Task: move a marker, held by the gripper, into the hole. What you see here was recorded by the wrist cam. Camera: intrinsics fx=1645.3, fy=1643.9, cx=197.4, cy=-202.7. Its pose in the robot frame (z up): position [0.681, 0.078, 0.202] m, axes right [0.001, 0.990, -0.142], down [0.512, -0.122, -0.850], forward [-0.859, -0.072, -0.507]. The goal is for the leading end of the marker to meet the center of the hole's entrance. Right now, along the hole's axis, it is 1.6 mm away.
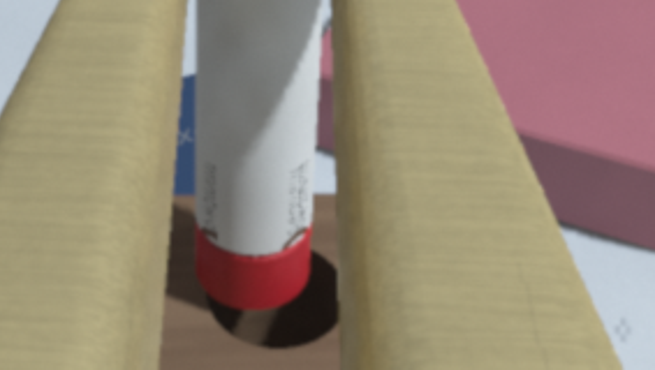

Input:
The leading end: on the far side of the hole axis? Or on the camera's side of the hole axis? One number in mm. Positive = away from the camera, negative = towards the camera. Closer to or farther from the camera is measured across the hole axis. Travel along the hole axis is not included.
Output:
+2.0
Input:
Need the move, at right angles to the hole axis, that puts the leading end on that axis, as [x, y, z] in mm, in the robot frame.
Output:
[2.2, 3.1, -0.4]
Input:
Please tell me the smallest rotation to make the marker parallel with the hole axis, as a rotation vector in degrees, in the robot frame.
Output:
[0, 0, 0]
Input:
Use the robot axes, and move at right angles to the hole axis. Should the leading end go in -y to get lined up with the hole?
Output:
no
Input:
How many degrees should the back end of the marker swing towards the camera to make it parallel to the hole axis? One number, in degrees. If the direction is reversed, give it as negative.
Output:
0
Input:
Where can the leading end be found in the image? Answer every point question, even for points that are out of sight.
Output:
(251, 271)
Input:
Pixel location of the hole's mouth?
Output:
(276, 292)
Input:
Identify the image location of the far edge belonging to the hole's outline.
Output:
(277, 240)
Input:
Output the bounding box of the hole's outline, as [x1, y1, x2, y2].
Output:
[206, 240, 346, 348]
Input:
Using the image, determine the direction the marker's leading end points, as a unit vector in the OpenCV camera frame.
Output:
[0.00, 0.86, 0.51]
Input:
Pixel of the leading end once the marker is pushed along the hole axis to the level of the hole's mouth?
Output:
(251, 280)
